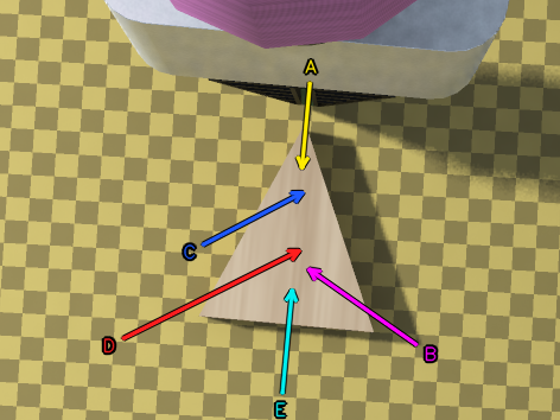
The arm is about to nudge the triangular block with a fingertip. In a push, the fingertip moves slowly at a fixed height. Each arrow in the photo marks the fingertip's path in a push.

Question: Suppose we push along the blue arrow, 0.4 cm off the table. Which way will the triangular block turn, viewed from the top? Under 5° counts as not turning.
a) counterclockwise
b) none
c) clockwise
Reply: c
